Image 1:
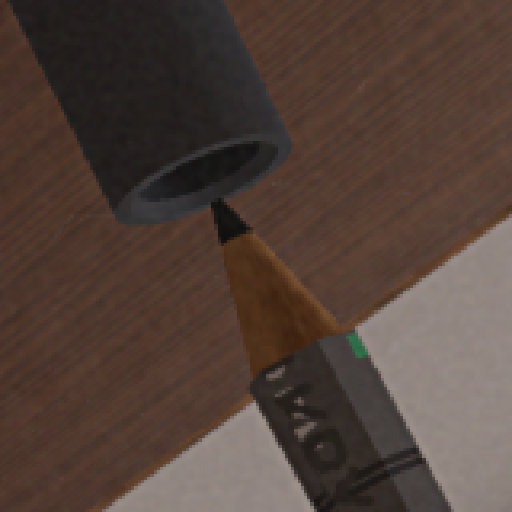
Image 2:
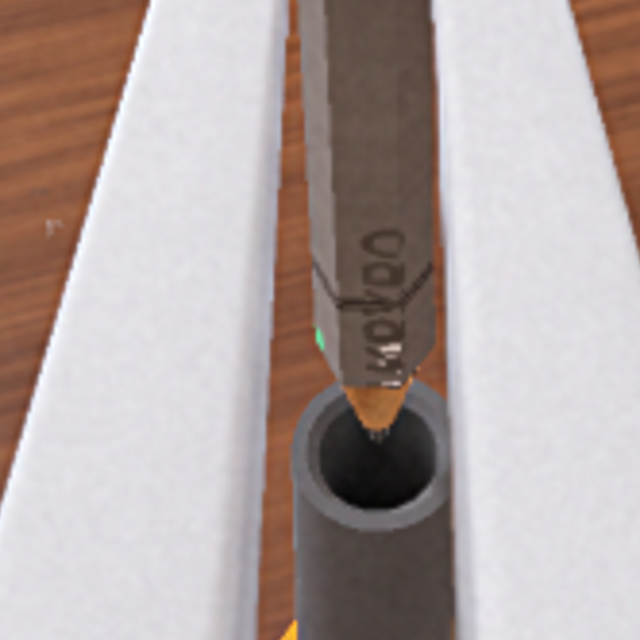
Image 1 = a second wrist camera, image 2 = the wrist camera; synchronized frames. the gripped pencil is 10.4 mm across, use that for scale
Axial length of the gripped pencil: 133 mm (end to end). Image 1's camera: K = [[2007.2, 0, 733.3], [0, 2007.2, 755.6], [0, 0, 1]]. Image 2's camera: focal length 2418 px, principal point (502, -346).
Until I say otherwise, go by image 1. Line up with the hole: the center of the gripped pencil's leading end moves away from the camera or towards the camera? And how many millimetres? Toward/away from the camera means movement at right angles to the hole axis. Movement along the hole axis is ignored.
0 mm
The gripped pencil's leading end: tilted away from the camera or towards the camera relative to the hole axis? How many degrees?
3° towards
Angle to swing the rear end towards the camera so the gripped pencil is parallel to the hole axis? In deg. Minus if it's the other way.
3
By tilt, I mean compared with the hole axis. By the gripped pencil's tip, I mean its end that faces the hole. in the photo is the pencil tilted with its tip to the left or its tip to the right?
left
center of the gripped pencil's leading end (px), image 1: (216, 201)
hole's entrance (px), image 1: (205, 180)
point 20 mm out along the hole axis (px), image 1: (313, 401)
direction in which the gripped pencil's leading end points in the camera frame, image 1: [-0.46, -0.88, -0.13]
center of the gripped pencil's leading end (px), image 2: (377, 437)
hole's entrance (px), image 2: (378, 449)
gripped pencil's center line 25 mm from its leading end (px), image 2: (373, 267)
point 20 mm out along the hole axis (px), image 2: (380, 328)
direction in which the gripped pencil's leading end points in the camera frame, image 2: [-0.02, 0.78, 0.63]
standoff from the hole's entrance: 2 mm
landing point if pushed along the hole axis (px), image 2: (377, 447)
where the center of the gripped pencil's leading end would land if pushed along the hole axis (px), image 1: (206, 180)
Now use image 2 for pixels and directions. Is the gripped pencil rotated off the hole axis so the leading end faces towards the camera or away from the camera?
towards
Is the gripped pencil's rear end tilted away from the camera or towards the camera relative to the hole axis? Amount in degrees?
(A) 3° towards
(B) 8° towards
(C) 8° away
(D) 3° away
D
